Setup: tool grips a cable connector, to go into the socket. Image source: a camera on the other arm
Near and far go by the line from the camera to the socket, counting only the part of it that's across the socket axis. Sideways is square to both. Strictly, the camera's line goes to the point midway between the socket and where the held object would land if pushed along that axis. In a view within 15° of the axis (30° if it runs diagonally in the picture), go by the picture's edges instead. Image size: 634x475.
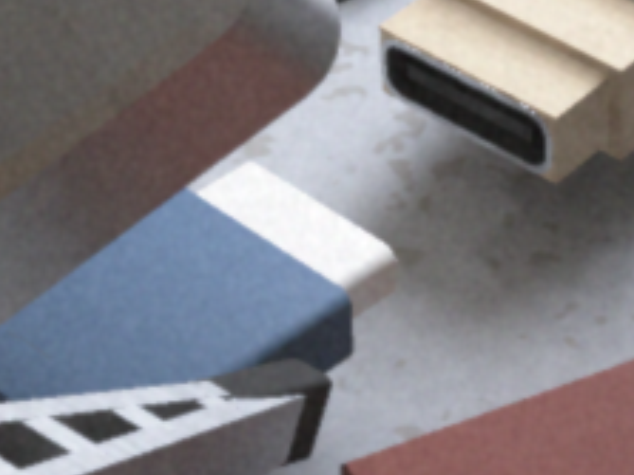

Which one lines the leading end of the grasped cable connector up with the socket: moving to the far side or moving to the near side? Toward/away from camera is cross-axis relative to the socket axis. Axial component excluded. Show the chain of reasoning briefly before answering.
Tip at (320,226), socket at (464,105)
Gap along the axis ≈ 28.2 mm
Pushed straight in, it lands at (474,110)
Its miss has a component of 5.0 px to the near side
Scale that way ≈ 4.53 px/mm
Offset = 5.0 / 4.53 = 1.1 mm
Answer: far side
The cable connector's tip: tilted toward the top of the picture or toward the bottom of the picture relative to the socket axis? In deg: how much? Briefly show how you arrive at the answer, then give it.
Tip at (320,226)
30 mm back along its center line: (126,346)
If it were straight, that would be at (135,365)
The difference has a component of 20.6 px toward the top of the picture
At about 8.9 px/mm, that's 20.6 / 8.9 = 2.3 mm
Its tail end leans asin(2.3 / 30) = 4° that way, so its tip points toward the bottom of the picture
Answer: down, 4°
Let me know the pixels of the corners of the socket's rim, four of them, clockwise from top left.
(384,39), (545,123), (546,173), (387,88)
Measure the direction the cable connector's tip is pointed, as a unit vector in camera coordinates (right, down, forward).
[0.63, -0.42, 0.65]
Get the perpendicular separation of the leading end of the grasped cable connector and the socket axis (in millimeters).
1.7 mm
